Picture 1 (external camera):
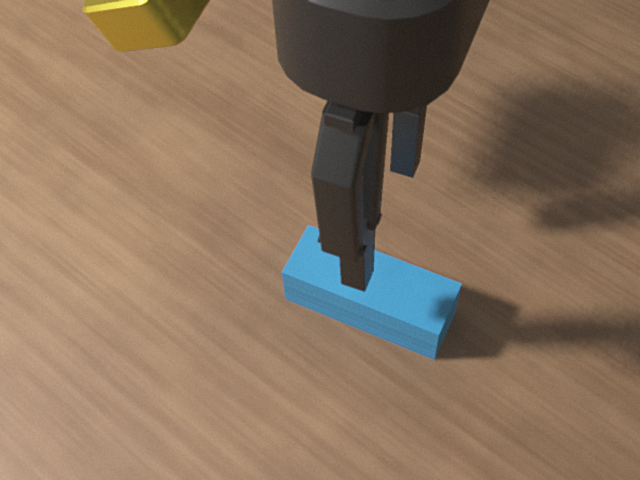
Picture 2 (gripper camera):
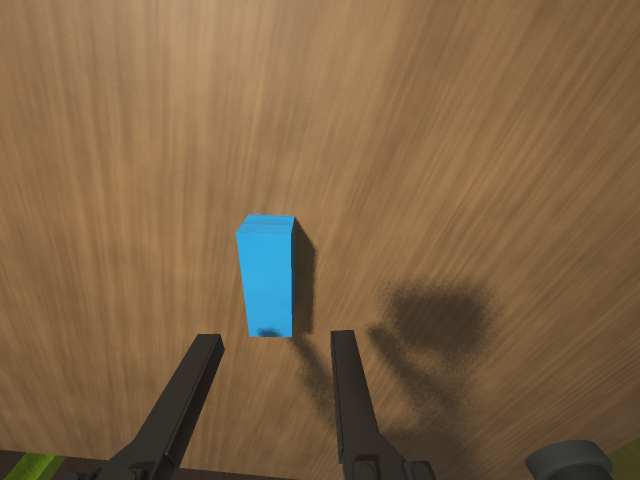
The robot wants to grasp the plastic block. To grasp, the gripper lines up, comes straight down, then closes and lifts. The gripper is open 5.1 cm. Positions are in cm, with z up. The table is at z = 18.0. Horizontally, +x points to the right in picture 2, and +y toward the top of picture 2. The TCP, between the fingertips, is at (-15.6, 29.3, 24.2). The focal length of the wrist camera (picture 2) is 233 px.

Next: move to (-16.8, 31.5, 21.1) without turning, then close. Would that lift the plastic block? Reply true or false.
false

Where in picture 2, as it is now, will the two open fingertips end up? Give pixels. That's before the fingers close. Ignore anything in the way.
(213, 266) and (306, 264)

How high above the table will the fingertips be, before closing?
3.1 cm
